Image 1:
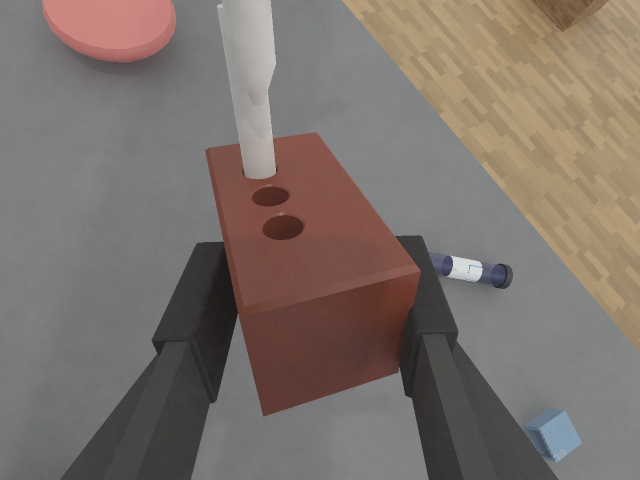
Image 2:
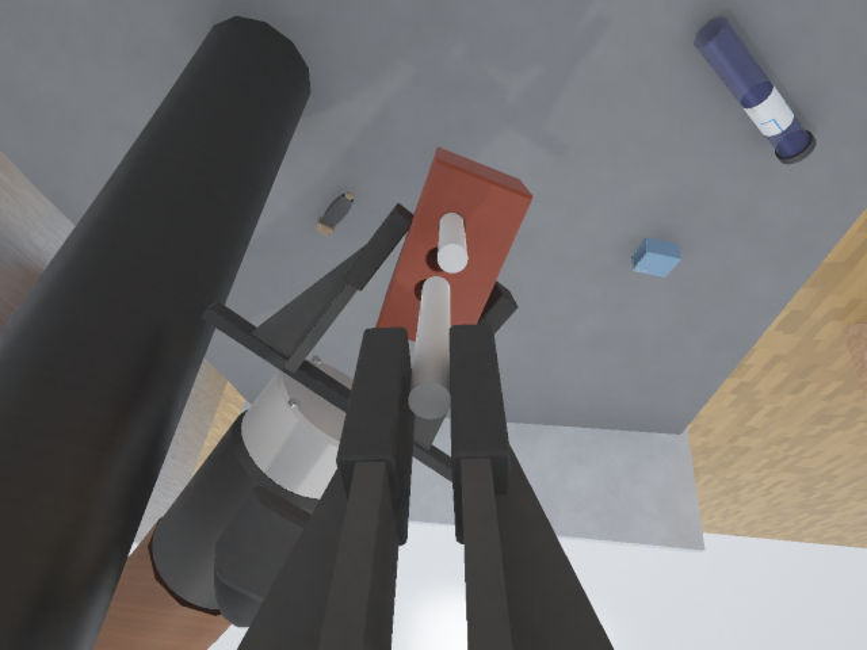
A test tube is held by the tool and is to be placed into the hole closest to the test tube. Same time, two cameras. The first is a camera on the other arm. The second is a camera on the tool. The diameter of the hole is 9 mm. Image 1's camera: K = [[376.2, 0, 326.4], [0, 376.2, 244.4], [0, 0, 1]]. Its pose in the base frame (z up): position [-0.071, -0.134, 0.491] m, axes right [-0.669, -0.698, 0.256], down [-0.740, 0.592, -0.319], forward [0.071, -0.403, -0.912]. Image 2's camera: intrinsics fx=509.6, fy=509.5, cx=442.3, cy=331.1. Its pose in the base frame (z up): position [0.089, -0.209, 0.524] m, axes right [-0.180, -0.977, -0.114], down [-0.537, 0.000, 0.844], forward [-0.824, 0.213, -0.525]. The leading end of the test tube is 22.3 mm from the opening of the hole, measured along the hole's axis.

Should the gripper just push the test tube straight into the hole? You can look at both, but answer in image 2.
Yes. It's lined up and straight, so push it straight in.
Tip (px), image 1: (258, 103)
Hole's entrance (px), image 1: (270, 194)
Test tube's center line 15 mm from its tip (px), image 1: (248, 20)
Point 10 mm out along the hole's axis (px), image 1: (265, 157)
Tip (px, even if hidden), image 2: (436, 281)
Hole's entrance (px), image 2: (438, 259)
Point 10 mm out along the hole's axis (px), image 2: (438, 268)
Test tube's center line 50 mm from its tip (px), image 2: (432, 355)
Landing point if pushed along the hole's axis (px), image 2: (438, 259)
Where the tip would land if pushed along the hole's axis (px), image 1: (269, 195)
